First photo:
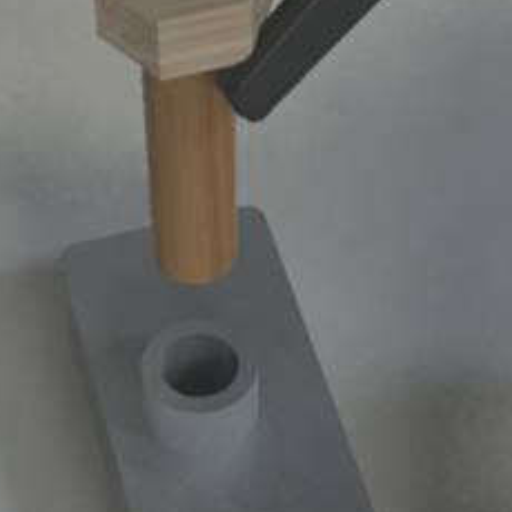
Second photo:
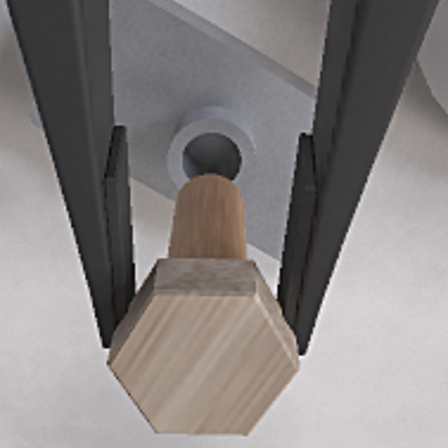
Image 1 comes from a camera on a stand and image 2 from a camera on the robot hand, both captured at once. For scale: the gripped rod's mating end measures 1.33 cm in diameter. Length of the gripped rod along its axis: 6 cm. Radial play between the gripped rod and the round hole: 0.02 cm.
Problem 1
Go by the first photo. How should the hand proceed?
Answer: It's lined up and straight, so push it straight in.
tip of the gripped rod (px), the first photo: (195, 251)
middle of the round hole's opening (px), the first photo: (199, 365)
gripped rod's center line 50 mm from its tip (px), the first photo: (186, 14)
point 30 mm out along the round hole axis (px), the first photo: (194, 252)
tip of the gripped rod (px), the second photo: (209, 206)
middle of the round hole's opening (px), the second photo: (211, 161)
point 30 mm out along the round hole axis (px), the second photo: (209, 206)
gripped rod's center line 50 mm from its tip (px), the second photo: (204, 331)
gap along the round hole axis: 30.2 mm
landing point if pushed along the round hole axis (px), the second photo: (211, 161)
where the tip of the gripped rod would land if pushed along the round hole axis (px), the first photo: (199, 365)
